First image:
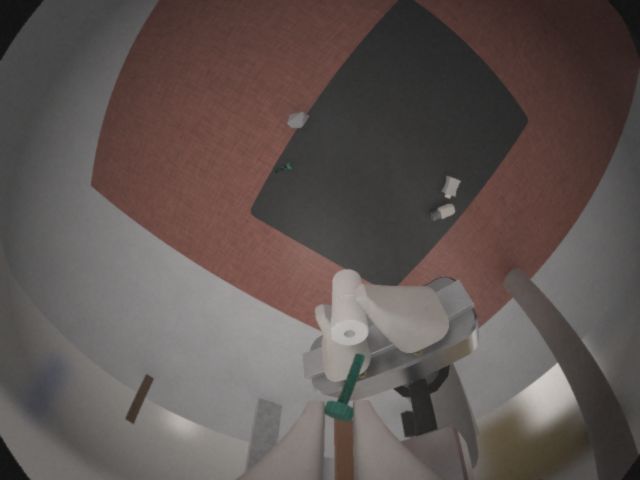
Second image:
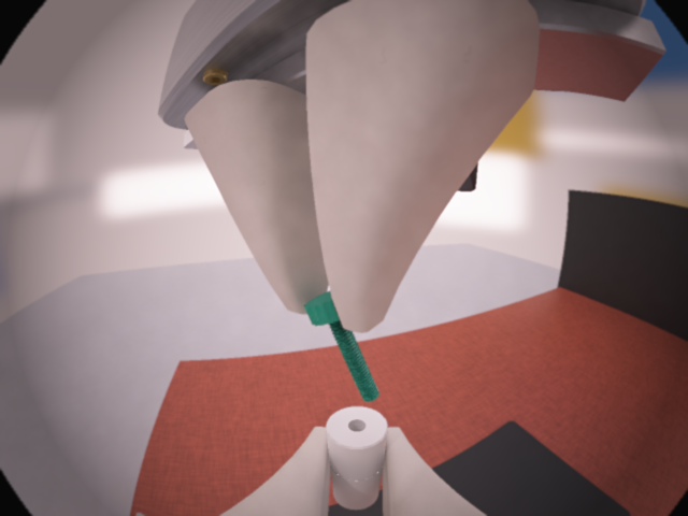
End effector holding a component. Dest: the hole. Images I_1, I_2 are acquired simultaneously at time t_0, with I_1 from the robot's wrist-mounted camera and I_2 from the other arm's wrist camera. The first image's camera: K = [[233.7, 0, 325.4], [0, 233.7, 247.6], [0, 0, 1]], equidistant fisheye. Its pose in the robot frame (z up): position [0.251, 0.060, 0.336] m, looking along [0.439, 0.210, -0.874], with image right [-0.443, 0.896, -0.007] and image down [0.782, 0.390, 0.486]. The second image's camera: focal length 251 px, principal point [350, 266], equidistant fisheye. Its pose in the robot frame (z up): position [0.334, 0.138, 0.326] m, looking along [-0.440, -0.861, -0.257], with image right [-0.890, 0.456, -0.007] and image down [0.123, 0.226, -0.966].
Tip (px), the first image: [360, 355]
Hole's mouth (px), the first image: [349, 333]
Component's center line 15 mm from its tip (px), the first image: [347, 391]
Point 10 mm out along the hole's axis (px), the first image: [350, 352]
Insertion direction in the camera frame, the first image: [0.04, -0.44, 0.90]
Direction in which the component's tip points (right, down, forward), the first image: [0.37, -0.55, 0.75]
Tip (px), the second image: [371, 396]
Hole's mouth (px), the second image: [357, 425]
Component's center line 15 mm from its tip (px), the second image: [346, 340]
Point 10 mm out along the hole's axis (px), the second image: [357, 397]
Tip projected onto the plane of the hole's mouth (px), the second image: [369, 430]
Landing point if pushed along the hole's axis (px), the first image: [358, 333]
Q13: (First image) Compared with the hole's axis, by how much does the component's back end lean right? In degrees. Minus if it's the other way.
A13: -20
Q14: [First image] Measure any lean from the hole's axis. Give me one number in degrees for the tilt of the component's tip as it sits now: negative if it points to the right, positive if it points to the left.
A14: -20°
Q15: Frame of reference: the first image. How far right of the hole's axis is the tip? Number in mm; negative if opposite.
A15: 4
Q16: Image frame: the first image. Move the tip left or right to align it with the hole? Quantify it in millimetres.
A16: 4 mm left
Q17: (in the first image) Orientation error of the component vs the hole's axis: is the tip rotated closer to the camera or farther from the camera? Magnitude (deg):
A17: 7 deg closer
